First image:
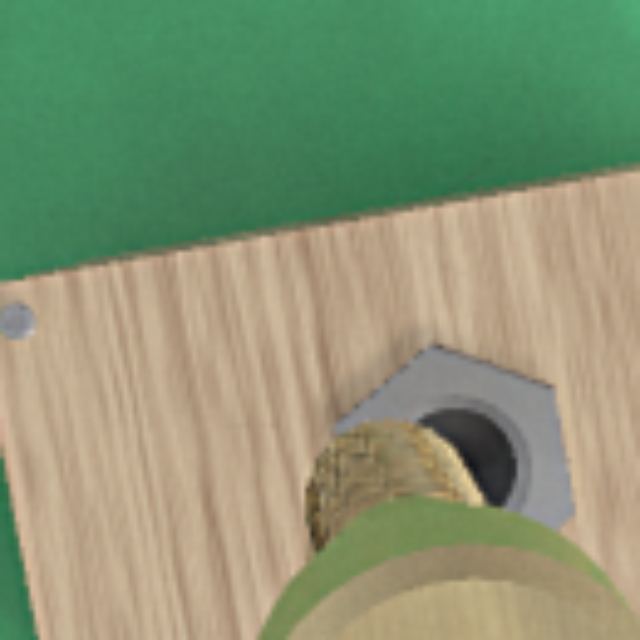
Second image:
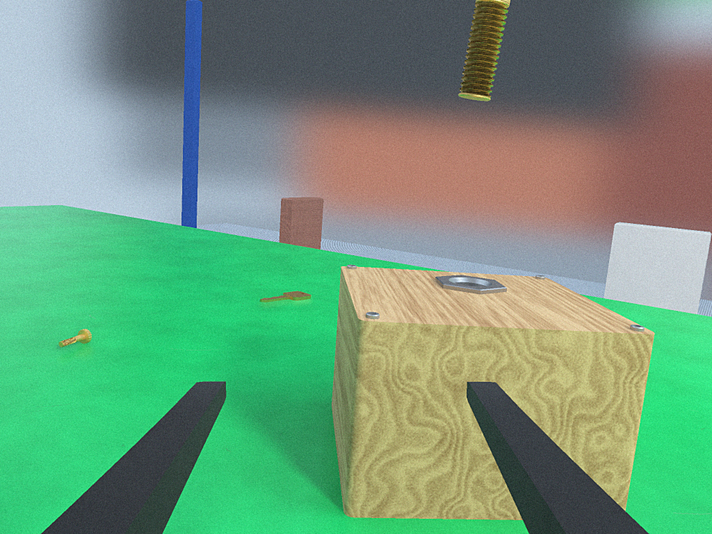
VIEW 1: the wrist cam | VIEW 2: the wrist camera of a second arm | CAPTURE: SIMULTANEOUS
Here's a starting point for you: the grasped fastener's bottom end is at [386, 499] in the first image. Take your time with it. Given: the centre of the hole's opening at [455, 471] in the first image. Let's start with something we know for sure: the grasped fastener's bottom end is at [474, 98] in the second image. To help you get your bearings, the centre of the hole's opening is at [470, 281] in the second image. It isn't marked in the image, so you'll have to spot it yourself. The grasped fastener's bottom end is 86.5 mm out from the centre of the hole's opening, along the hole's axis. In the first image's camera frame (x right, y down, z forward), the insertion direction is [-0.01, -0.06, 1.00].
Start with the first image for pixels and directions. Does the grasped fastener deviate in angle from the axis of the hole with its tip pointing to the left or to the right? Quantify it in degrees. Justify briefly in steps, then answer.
Tip at [386, 499]
50 mm back along its center line: [423, 620]
If it were straight, that would be at [361, 610]
The difference has a component of 62.4 px to the right
At about 14.03 px/mm, that's 62.4 / 14.03 = 4.4 mm
Its rear end leans asin(4.4 / 50) = 5° that way, so its tip points to the left
So: 5° left
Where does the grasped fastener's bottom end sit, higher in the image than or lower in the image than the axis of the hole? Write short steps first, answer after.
Tip at [386, 499], hole at [455, 471]
Gap along the axis ≈ 86.5 mm
Pushed straight in, it lands at [409, 397]
Its miss has a component of 73.6 px toward the top of the picture
Scale that way ≈ 7.3 px/mm
Offset = 73.6 / 7.3 = 10.1 mm
So: Higher
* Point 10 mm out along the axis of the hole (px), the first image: [455, 482]
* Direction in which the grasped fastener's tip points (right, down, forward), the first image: [-0.10, -0.08, 0.99]
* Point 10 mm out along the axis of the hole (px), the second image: [472, 261]
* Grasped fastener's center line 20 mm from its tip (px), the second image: [482, 54]
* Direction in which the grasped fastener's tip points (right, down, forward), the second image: [-0.16, 0.97, 0.20]
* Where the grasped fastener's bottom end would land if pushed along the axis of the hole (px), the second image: [455, 276]
